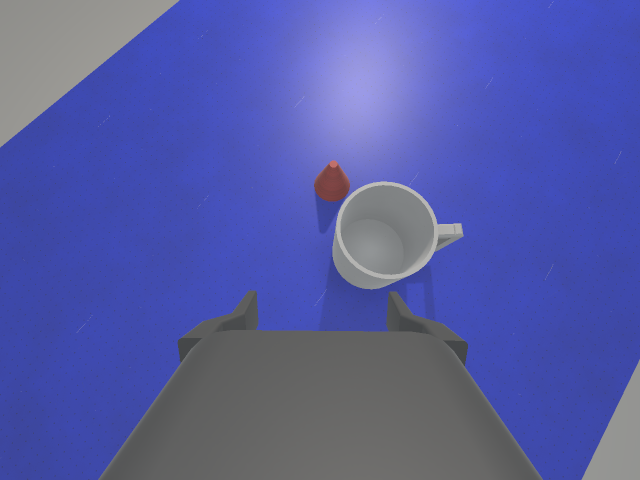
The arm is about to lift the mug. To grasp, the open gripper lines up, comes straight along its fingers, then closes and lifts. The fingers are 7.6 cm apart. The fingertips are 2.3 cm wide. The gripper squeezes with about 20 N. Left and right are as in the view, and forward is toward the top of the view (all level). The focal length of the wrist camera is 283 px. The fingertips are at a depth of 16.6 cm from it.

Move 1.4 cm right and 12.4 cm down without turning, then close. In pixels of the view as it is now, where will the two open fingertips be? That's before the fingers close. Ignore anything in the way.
(298, 310) and (373, 311)

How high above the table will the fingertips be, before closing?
3.0 cm

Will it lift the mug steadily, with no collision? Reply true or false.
false

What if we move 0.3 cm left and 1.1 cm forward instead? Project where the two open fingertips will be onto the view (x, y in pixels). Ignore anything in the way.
(253, 289) and (380, 290)

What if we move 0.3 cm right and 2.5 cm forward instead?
(264, 265) and (389, 266)

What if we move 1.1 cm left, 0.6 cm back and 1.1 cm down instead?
(243, 318) and (366, 319)

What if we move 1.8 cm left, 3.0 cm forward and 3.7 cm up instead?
(207, 243) and (363, 244)
